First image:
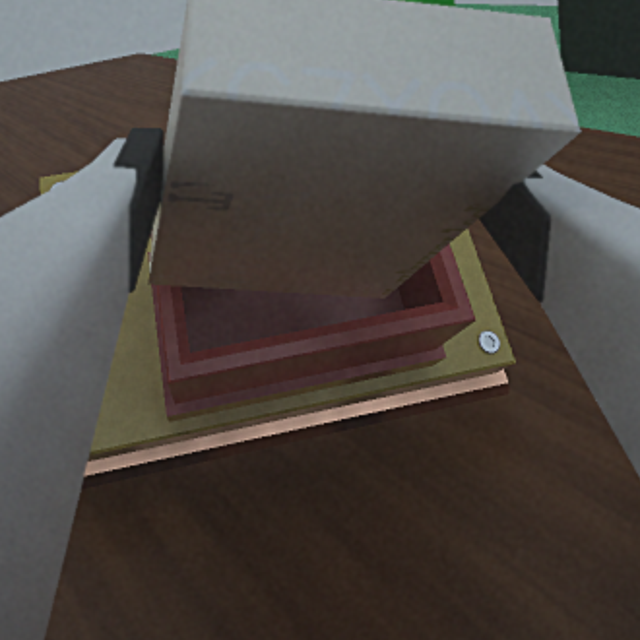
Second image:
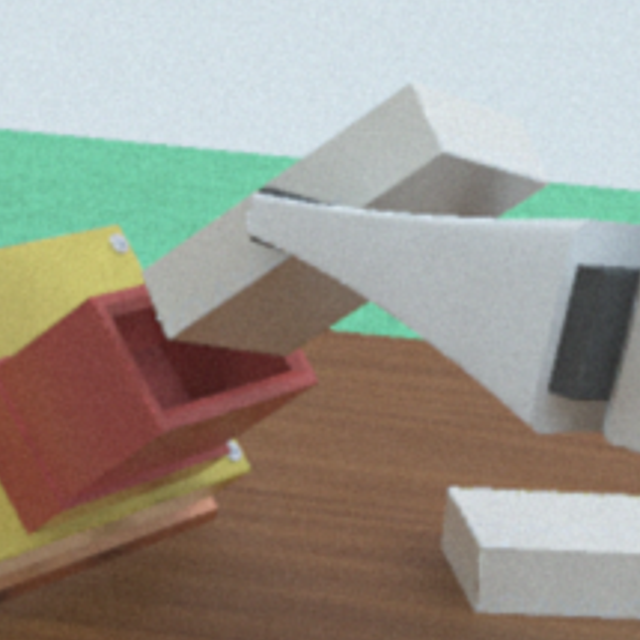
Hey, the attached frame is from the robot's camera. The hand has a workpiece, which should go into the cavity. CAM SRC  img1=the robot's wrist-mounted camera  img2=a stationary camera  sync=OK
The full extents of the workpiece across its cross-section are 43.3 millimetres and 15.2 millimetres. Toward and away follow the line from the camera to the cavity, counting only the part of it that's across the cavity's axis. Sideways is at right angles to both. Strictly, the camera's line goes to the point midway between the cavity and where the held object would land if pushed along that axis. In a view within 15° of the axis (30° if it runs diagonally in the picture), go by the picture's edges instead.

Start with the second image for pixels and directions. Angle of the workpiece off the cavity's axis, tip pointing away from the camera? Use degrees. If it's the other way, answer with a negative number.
-6.7

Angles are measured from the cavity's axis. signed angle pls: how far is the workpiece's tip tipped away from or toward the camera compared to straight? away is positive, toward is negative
-6.7°

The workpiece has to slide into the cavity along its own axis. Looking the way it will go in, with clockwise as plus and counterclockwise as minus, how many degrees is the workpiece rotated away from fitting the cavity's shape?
+12.0°
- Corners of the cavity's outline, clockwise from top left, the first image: (173, 233), (411, 192), (446, 299), (189, 351)
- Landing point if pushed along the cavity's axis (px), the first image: (264, 264)
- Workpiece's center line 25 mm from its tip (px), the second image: (307, 253)
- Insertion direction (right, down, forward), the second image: [-0.67, 0.43, 0.60]
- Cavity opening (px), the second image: (210, 340)
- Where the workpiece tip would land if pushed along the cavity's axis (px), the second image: (183, 339)
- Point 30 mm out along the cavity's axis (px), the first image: (328, 215)

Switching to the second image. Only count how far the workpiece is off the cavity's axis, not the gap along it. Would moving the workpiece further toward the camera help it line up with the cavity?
No

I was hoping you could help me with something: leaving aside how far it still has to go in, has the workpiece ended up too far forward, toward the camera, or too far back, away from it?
forward
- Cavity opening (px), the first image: (307, 266)
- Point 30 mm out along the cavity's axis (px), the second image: (310, 269)
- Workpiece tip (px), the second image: (215, 316)
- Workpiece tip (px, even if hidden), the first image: (268, 250)
